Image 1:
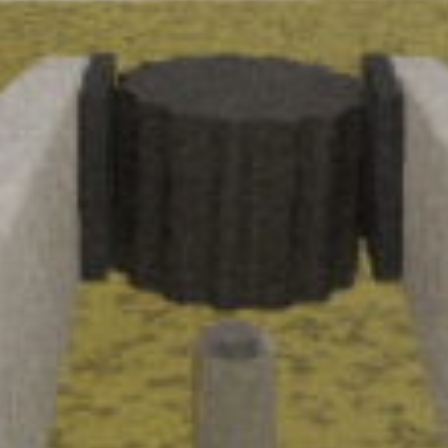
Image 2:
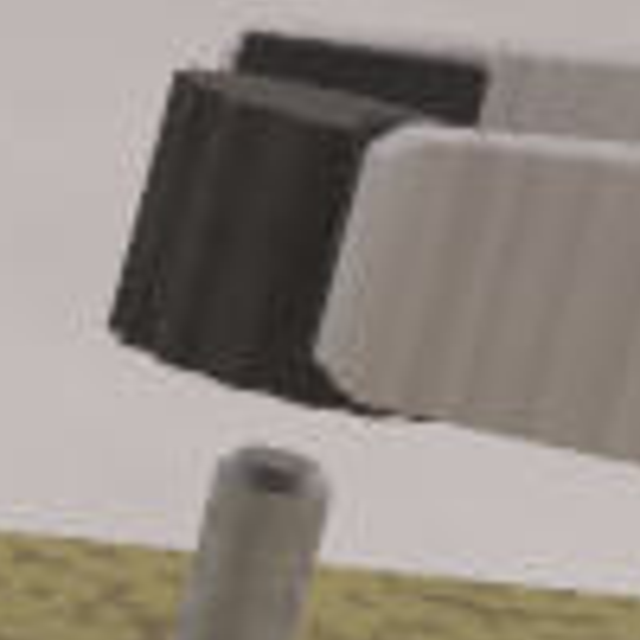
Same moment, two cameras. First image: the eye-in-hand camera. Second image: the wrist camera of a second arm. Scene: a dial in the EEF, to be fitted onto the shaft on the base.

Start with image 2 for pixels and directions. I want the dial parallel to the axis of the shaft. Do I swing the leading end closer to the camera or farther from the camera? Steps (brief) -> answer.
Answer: Leading end at [279, 369]
10 mm back along its center line: [322, 217]
If it were straight, that would be at [317, 218]
The difference has a component of 1.9 px farther from the camera
At about 3.02 px/mm, that's 1.9 / 3.02 = 0.6 mm
Its top leans asin(0.6 / 10) = 3° that way, so its leading end points closer to the camera
So: Farther
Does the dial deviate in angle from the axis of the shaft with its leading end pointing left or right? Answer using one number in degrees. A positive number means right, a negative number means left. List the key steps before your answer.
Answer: Leading end at [279, 369]
10 mm back along its center line: [322, 217]
If it were straight, that would be at [317, 218]
The difference has a component of 4.2 px right
At about 16.14 px/mm, that's 4.2 / 16.14 = 0.3 mm
Its top leans asin(0.3 / 10) = 2° that way, so its leading end points left
So: -2
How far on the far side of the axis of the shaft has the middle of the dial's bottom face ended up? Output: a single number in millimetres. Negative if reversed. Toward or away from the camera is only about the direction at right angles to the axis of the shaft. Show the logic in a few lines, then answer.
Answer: Image 2: leading end at [279, 369], shaft at [279, 458]
Image 1: leading end at [234, 263], shaft at [234, 331]
Let g be the gap along the axis, d the offset away from image 2's camera, and s the offset to the right in image 2
s ≈ -1.4 mm
In image 2 it looks 5.5 mm out along the axis: 0.97 g + 0.25 d = 5.5
In image 1 it looks 0.0 mm across the axis (right is positive): 0.94 d - 0.35 s = 0.0
Solving: g = 5.8 mm, d = -0.5 mm
So: -0.5
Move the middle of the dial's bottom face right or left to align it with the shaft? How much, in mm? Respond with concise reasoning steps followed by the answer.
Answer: Leading end at [279, 369], shaft at [279, 458]
Gap along the axis ≈ 5.9 mm
Pushed straight on, it lands at [257, 455]
Its miss has a component of 22.3 px left
Scale that way ≈ 15.75 px/mm
Offset = 22.3 / 15.75 = 1.4 mm
So: 1.4 mm right
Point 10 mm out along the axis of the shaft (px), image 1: [234, 225]
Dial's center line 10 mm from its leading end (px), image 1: [239, 158]
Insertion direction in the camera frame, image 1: [0.00, 0.98, 0.18]
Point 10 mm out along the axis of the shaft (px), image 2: [317, 310]
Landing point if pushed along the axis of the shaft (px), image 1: [234, 325]
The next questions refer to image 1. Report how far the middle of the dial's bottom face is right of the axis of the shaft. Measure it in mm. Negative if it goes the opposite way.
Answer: 0.0
